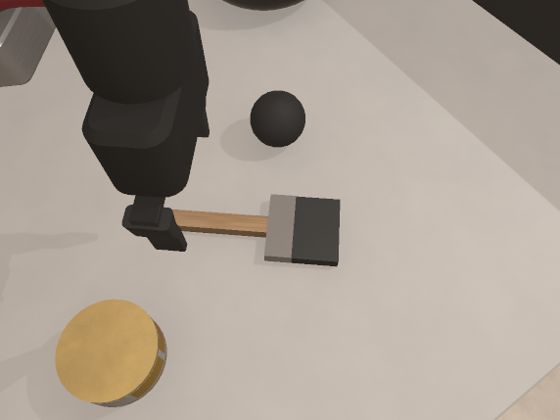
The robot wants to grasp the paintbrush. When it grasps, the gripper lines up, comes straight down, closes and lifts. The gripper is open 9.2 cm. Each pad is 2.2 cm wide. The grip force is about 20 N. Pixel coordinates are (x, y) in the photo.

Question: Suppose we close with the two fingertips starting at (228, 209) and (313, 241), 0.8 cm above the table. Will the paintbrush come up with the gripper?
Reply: No
